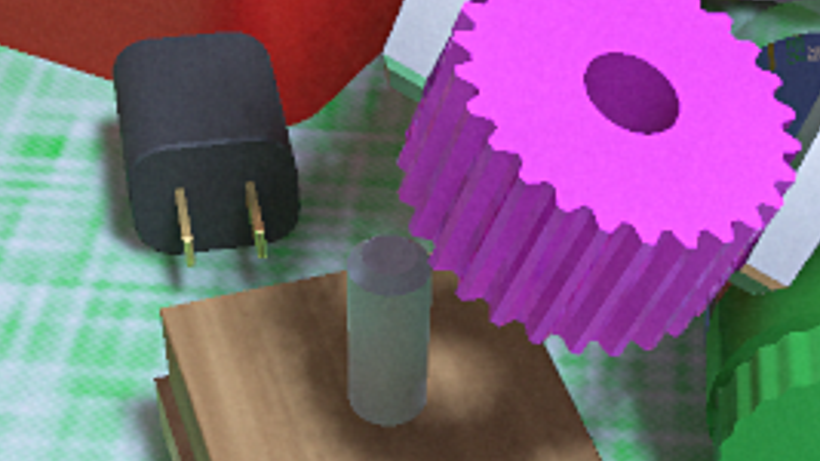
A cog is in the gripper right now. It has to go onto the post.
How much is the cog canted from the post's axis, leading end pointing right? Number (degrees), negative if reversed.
-16
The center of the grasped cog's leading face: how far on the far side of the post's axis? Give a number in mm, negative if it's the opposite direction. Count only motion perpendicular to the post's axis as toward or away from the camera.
-5.1
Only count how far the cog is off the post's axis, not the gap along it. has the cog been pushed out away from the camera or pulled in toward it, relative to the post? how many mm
pulled in toward the camera, 5.1 mm
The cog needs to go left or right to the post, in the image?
Left
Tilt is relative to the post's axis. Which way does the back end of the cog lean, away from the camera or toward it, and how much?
Toward the camera, 6 degrees.
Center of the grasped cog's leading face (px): (563, 210)
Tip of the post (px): (389, 254)
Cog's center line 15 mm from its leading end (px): (607, 135)
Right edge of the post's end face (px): (417, 256)
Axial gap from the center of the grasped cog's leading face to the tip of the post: 15.6 mm
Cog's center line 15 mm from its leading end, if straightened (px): (574, 120)
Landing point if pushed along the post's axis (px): (552, 294)
